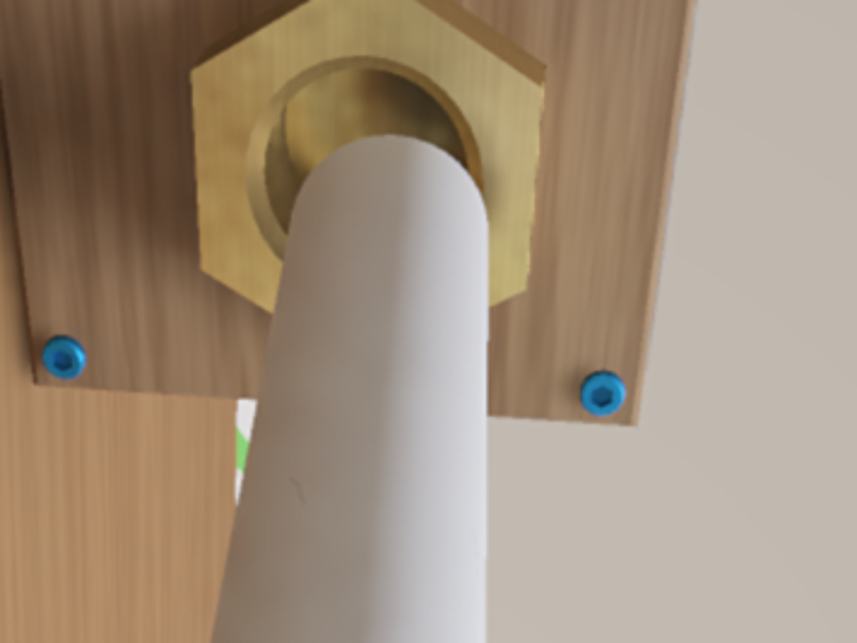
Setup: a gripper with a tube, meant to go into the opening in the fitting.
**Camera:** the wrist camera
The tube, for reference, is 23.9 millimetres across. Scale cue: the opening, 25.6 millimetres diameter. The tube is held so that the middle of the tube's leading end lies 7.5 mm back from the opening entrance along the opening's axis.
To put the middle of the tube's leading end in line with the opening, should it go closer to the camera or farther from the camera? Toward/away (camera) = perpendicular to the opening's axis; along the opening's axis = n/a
closer

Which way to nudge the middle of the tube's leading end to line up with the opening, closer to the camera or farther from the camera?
closer

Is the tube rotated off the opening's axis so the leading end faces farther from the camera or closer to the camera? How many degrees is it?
closer, 1°

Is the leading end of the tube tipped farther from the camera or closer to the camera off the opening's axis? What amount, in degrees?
closer, 1°

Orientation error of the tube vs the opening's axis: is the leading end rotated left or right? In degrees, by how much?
left, 5°

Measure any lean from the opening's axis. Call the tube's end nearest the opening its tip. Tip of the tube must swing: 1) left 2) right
2
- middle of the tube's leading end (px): (388, 235)
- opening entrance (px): (363, 183)
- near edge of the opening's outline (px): (394, 79)
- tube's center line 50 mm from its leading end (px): (367, 454)
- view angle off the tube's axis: 24°
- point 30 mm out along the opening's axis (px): (330, 284)
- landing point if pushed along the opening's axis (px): (395, 211)
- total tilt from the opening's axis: 5°
